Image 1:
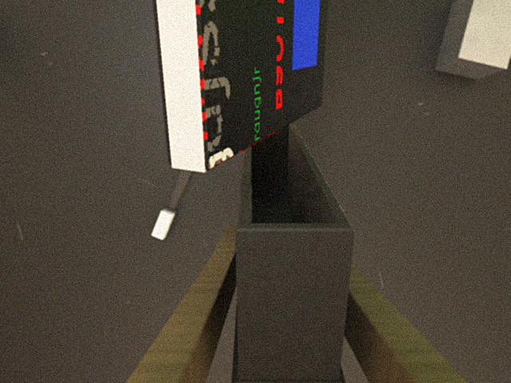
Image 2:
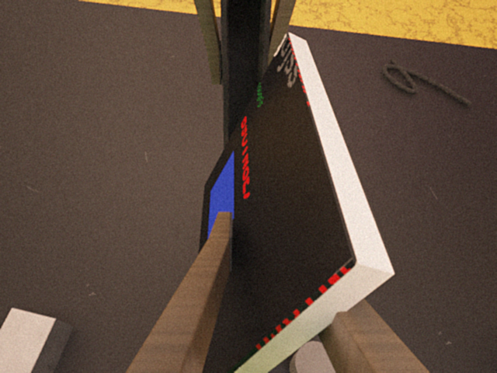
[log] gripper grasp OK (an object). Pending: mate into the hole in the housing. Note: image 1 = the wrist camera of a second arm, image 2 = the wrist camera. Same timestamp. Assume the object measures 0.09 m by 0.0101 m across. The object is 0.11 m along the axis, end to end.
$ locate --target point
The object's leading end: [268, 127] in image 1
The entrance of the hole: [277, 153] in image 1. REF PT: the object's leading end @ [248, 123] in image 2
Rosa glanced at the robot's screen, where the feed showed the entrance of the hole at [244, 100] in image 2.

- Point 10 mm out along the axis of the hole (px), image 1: [278, 119]
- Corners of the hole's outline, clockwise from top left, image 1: [251, 124], [289, 124], [338, 223], [249, 223]
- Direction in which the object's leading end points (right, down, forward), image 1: [0.01, 0.93, 0.37]
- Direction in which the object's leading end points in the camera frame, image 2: [-0.03, -0.68, 0.73]
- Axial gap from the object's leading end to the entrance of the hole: 6.2 mm
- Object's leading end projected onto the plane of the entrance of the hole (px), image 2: [248, 116]
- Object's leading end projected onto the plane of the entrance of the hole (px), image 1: [268, 146]

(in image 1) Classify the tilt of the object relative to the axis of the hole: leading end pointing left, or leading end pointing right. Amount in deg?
0 deg

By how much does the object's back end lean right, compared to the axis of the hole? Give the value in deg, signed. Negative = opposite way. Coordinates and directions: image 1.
0

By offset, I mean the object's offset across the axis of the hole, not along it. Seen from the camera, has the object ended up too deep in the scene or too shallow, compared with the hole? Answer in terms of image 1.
Too deep

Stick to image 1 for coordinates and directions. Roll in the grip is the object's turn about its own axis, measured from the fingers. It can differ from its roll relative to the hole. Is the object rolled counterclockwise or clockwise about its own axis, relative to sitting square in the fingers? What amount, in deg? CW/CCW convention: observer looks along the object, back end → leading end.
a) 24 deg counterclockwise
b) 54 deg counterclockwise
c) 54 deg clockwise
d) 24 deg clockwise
d

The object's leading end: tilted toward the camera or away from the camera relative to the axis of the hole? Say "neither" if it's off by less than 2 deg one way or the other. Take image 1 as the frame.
neither

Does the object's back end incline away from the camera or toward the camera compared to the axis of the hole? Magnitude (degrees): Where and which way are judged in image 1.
Toward, 1 deg

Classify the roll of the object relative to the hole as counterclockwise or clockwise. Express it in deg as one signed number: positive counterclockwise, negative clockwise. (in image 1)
-24
